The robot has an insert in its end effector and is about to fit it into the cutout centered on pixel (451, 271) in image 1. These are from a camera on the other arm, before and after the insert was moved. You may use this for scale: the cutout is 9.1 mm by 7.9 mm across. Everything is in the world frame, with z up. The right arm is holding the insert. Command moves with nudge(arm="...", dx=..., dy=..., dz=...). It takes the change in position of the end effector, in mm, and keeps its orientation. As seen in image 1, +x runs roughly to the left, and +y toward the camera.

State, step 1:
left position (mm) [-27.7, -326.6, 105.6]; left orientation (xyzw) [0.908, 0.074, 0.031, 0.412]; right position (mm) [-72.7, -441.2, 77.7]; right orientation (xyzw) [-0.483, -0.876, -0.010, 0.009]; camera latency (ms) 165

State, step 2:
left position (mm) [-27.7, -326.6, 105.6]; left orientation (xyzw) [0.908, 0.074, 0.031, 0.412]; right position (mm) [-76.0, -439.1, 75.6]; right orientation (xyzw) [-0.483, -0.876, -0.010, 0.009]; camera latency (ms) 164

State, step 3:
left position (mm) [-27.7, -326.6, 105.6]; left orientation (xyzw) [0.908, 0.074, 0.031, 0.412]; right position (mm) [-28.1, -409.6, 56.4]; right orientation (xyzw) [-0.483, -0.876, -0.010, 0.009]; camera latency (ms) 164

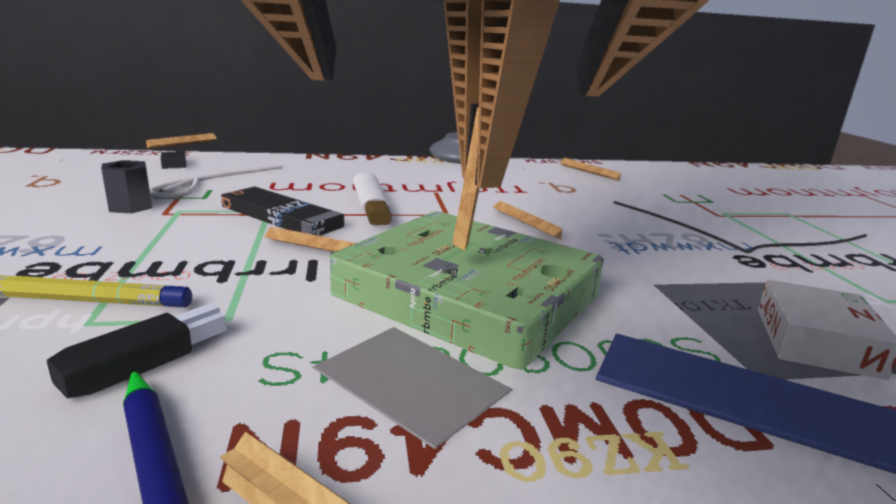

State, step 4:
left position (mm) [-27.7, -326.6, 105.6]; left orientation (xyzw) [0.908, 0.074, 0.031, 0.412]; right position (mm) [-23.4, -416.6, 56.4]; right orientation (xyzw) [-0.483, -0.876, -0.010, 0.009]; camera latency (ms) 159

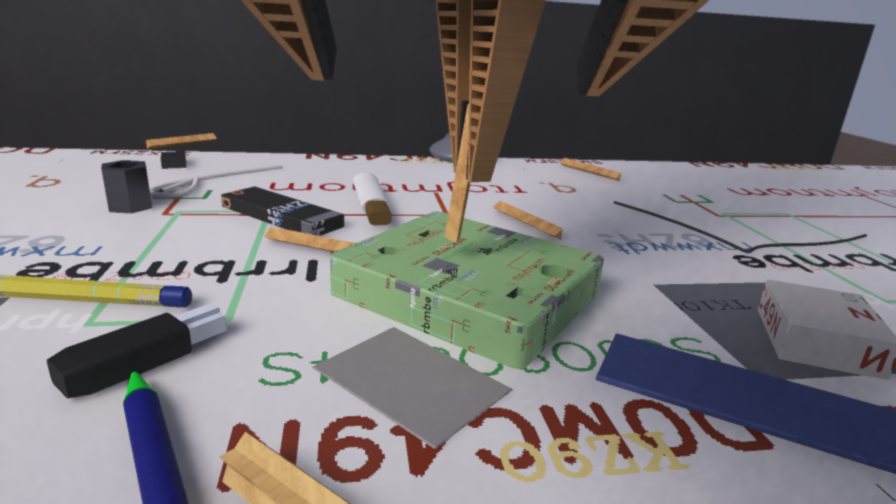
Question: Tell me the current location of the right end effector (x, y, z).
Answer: [-23.4, -416.6, 56.4]
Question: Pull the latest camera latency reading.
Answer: 159 ms
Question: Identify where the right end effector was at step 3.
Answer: [-28.1, -409.6, 56.4]
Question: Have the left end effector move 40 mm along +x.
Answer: nudge(arm="left", dx=40.0, dy=0.0, dz=0.0)
